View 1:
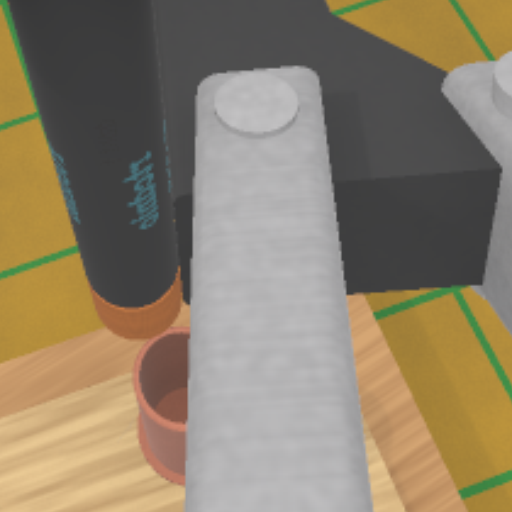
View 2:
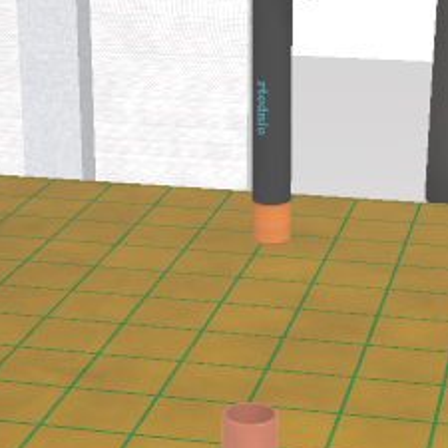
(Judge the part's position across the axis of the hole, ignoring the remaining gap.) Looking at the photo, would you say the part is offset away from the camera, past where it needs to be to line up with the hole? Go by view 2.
Yes

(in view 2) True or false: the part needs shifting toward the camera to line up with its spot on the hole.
True

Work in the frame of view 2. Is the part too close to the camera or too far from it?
Too far

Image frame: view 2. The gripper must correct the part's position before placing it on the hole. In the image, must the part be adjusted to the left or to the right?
To the left

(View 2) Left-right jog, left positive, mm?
6.6 mm

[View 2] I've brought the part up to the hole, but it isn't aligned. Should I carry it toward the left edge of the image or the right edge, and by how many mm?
The left edge, 6.6 mm

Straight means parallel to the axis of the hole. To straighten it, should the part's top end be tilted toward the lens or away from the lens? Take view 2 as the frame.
Away from the lens, 2 degrees.

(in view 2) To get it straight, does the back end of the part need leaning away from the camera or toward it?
Away from the camera
